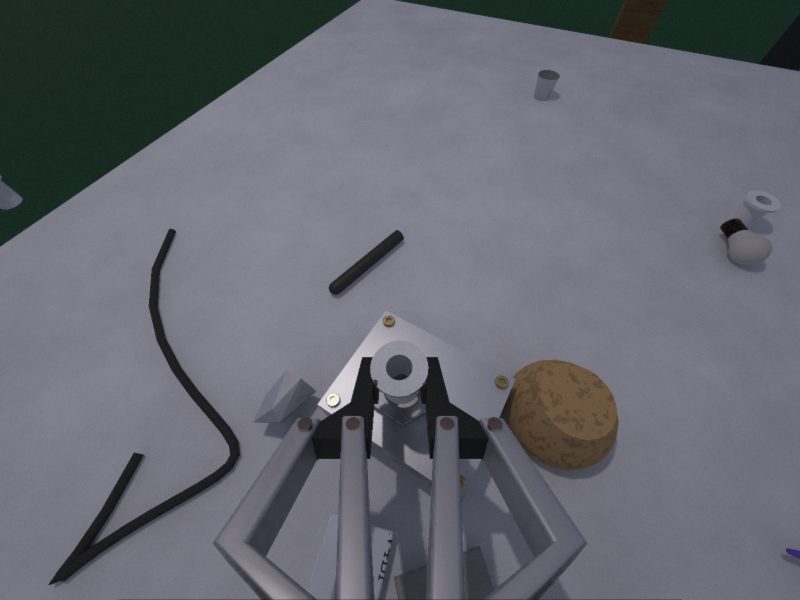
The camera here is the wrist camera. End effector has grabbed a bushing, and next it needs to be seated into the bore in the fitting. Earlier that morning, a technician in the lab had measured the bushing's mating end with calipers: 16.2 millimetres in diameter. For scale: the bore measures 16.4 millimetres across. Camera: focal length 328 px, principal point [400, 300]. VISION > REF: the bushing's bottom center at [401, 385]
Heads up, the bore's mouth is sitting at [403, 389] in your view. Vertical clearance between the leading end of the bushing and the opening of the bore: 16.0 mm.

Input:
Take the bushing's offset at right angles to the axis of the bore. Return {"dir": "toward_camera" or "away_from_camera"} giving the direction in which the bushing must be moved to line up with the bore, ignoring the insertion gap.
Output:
{"dir": "away_from_camera"}
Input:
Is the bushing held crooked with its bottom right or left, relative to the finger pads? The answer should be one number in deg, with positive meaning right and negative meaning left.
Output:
2
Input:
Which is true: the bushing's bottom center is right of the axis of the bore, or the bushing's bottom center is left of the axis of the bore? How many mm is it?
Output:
left, 1 mm
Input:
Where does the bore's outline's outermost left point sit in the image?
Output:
[386, 388]
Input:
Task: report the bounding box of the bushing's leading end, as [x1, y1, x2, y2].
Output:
[382, 367, 419, 404]
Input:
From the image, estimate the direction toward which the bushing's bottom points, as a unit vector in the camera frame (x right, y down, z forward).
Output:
[0.04, 0.52, 0.85]
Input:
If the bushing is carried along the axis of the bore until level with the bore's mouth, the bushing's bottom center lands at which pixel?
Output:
[401, 395]
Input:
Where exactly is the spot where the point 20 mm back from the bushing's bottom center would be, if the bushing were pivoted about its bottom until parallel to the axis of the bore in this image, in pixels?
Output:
[401, 369]
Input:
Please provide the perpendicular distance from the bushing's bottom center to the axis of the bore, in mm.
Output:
3 mm
